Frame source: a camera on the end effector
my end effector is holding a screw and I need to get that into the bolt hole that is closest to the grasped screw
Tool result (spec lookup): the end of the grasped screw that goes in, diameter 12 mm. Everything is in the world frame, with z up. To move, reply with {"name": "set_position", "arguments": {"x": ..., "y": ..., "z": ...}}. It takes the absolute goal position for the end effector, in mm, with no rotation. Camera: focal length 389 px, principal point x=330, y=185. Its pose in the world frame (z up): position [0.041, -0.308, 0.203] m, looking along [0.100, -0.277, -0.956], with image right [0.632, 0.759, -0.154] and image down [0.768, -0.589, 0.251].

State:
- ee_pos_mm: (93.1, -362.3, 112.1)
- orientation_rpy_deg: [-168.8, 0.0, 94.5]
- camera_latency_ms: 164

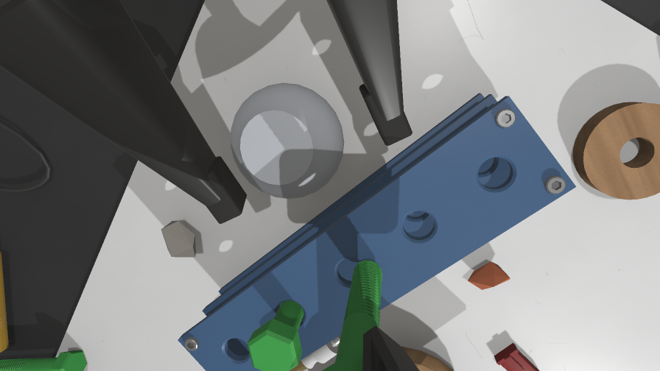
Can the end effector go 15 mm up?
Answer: {"name": "set_position", "arguments": {"x": 93.1, "y": -362.3, "z": 127.1}}
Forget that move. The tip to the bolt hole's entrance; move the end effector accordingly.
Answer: {"name": "set_position", "arguments": {"x": 89.9, "y": -369.4, "z": 109.6}}
